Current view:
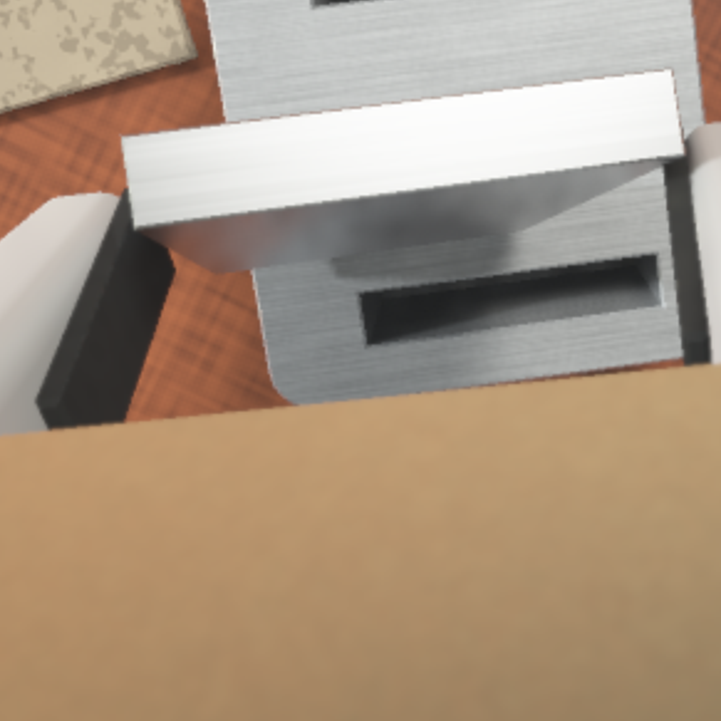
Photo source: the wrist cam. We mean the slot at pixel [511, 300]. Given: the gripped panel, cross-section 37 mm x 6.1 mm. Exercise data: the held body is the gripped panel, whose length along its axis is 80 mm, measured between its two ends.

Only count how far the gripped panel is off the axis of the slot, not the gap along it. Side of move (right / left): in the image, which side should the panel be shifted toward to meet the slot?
Right
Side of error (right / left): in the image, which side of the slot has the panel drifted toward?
Left
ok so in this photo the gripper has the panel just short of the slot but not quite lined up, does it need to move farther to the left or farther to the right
farther to the right
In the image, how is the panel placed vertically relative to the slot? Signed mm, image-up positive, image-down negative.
+9.9 mm
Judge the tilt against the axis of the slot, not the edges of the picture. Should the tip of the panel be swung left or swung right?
It should be swung right.
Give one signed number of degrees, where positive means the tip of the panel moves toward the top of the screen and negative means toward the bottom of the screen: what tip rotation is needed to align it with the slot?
12
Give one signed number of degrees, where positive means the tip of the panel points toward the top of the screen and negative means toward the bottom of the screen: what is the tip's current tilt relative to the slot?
-12
